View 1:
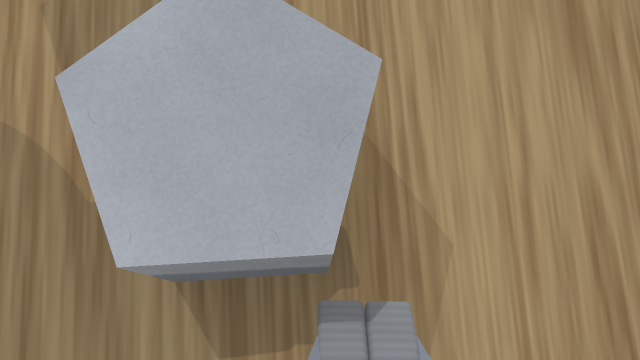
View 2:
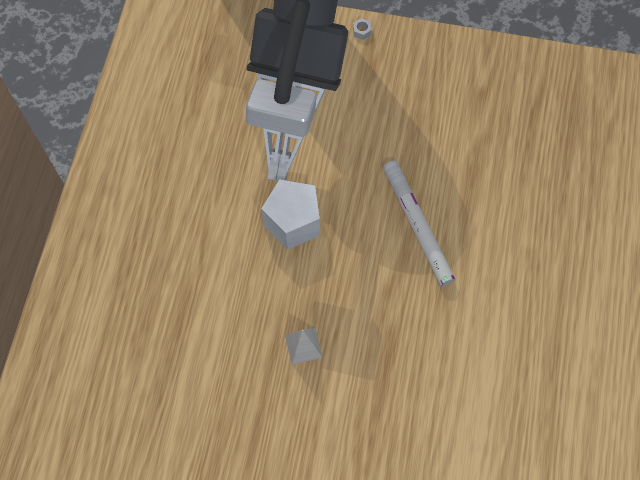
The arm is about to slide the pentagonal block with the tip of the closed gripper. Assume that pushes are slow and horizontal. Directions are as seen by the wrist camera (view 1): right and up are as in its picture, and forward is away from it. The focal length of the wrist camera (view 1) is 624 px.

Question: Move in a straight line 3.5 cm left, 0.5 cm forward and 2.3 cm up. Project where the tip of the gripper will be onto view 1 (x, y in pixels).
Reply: [191, 204]

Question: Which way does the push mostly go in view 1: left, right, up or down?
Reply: left

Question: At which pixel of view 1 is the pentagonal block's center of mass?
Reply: [236, 151]

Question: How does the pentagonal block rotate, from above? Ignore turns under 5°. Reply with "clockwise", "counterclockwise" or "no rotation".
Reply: clockwise

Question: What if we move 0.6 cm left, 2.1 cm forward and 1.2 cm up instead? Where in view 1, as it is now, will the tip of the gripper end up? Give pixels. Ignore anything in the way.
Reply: [332, 250]

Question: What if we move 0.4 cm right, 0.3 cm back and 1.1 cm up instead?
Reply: [383, 269]
